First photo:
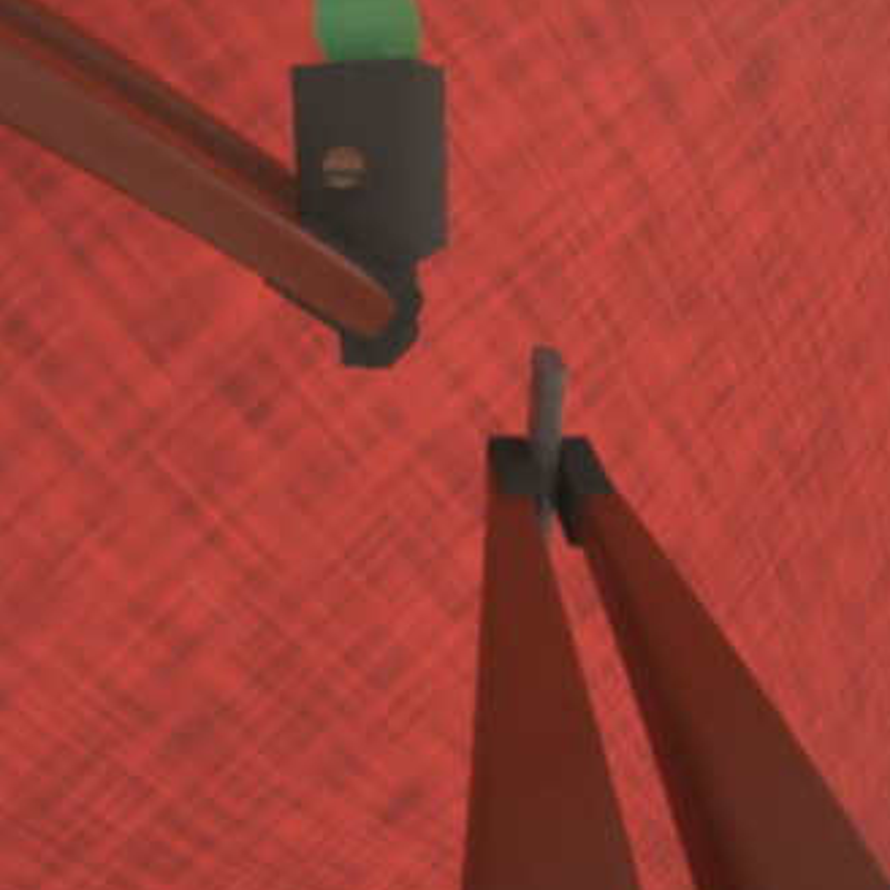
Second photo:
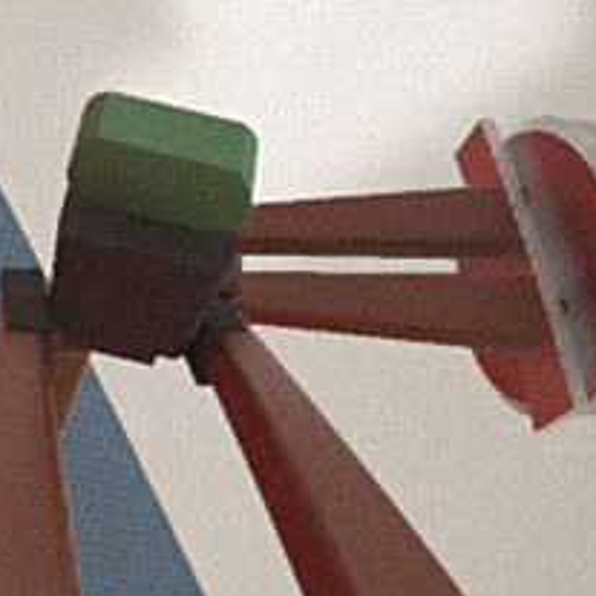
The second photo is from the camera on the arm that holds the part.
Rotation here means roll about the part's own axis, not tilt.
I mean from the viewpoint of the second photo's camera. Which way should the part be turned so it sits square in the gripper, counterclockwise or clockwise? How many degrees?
Counterclockwise, 16 degrees
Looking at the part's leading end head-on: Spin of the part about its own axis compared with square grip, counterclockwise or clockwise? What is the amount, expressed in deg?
Counterclockwise, 16 degrees
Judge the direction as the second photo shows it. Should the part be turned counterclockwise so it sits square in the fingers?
Yes
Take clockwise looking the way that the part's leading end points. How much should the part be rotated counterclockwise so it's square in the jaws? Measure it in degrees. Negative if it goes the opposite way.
16
